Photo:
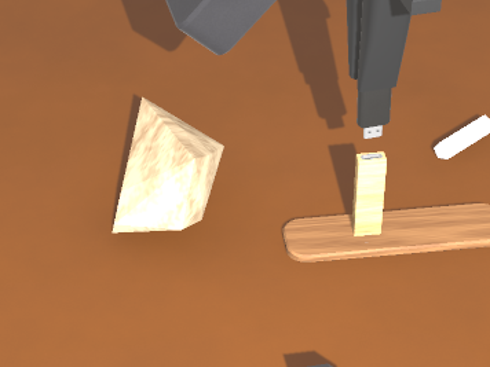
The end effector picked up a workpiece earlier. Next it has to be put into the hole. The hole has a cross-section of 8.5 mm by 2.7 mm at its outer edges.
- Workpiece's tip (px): [372, 136]
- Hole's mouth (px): [371, 156]
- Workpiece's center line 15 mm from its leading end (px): [373, 106]
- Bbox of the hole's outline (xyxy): [361, 154, 381, 158]
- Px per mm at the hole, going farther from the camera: 1.3
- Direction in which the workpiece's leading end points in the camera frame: [0.08, 0.73, 0.67]
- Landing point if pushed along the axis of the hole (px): [371, 155]
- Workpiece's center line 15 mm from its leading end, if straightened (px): [374, 106]

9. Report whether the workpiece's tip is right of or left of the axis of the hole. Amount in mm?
0.1 mm left

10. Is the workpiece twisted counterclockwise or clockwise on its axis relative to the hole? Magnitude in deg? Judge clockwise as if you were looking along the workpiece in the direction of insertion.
Unclear from this view: probably between 17.0° clockwise and 14.0° counterclockwise. I'd look again from closer, or from another side.

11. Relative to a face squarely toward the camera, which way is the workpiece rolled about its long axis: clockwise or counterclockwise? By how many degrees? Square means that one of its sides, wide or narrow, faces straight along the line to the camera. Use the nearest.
Unclear from this view: somewhere between 6.0° counterclockwise and 36.0° counterclockwise. I'd look again from closer, or from another side.
